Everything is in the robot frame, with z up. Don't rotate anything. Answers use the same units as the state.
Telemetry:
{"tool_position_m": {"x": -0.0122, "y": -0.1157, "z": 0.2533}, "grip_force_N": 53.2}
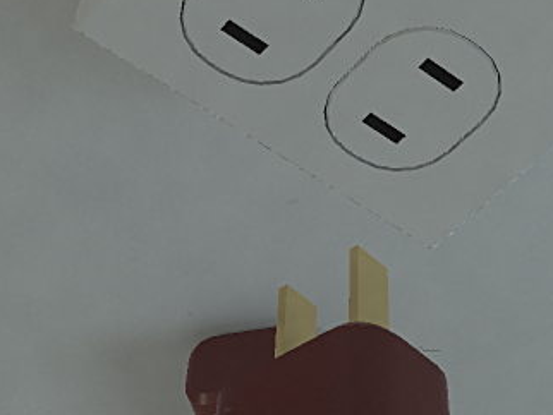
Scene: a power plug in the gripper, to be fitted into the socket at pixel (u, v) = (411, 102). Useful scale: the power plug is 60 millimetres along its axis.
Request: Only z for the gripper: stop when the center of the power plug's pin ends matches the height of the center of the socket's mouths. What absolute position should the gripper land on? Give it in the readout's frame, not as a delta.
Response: {"x": -0.0122, "y": -0.1157, "z": 0.2320}
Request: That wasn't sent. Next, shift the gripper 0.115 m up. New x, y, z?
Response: {"x": -0.0122, "y": -0.1157, "z": 0.3683}
